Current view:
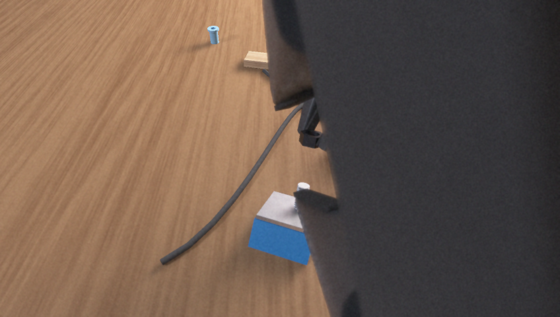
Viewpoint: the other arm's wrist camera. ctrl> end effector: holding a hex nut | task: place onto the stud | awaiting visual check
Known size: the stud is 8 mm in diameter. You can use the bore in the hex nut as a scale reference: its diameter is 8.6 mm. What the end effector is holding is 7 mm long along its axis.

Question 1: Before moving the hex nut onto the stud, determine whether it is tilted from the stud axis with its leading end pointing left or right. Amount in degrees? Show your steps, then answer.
Leading end at (310, 144)
10 mm back along its center line: (313, 128)
If it were straight, that would be at (313, 128)
The difference has a component of 0.0 px right
At about 1.72 px/mm, that's 0.0 / 1.72 = 0.0 mm
Its rear end leans asin(0.0 / 10) = 0° that way
Final answer: 0°

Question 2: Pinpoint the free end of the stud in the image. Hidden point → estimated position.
(303, 185)

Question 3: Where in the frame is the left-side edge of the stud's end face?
(297, 184)

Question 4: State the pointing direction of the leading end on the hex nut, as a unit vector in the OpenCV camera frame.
[-0.14, 0.91, 0.39]

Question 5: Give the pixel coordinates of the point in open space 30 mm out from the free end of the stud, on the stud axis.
(312, 140)

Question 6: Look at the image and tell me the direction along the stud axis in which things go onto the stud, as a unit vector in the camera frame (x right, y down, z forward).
[-0.14, 0.91, 0.39]

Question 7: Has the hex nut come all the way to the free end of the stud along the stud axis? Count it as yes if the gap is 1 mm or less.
No

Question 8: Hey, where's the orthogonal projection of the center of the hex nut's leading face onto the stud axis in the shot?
(311, 143)

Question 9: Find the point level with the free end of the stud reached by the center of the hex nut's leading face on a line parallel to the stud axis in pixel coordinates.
(302, 185)
